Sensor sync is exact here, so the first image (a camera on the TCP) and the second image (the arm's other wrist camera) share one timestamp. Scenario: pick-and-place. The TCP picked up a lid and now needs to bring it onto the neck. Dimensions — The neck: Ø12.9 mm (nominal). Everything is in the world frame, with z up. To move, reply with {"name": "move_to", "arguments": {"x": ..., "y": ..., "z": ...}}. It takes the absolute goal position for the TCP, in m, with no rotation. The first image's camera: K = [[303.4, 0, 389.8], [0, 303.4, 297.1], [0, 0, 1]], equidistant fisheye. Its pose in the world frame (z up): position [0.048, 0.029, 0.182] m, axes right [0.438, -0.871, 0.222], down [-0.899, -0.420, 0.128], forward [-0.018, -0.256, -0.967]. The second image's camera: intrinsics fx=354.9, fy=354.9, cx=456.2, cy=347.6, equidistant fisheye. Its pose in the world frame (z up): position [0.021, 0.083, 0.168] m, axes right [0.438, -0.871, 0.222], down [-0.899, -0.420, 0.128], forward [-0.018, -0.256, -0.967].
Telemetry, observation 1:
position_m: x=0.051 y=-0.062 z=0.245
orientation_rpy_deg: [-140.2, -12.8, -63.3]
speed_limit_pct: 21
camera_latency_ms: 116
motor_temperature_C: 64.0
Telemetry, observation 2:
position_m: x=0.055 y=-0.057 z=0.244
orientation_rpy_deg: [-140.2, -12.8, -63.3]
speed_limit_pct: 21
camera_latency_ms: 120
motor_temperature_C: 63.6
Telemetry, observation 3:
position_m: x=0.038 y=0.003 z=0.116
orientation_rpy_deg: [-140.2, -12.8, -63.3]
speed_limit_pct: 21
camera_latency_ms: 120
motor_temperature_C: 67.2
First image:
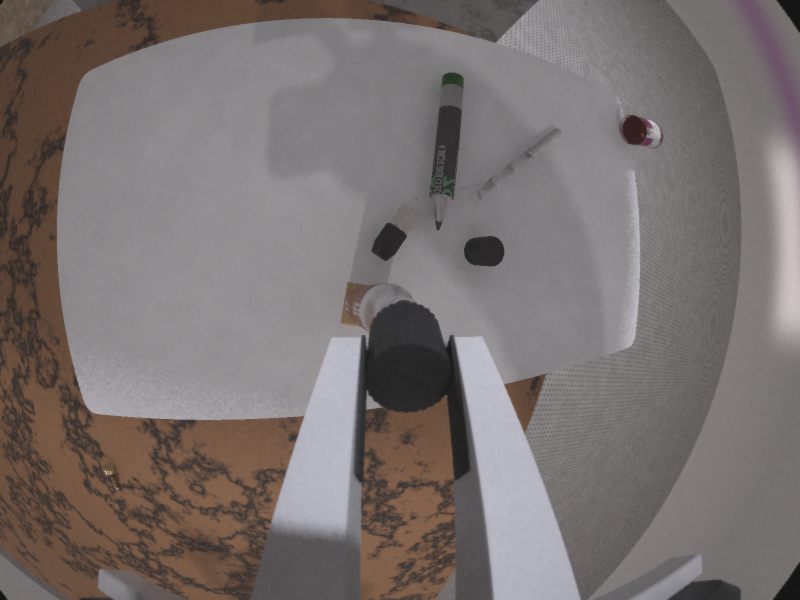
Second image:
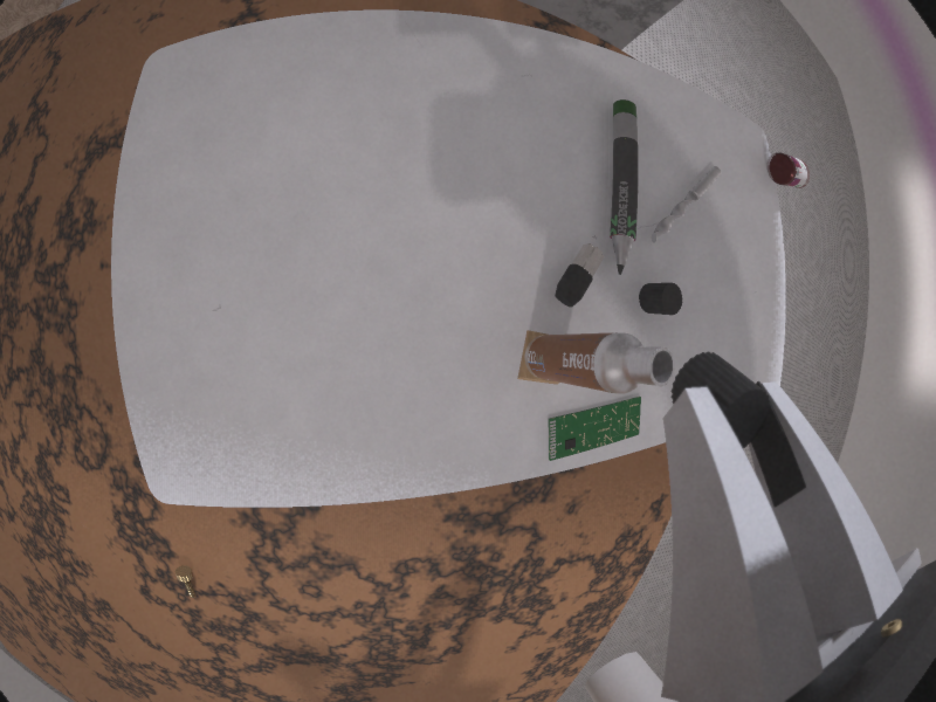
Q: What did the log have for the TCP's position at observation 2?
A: x=0.055 y=-0.057 z=0.244
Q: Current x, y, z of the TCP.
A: x=0.038 y=0.003 z=0.116
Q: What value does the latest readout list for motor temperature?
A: 67.2 C
